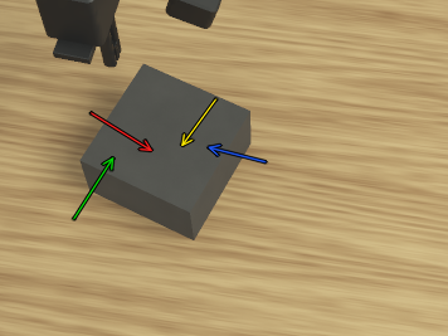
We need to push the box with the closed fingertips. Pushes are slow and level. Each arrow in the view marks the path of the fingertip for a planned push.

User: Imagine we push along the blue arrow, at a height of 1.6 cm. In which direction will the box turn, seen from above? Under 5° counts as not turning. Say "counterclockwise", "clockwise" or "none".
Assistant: counterclockwise
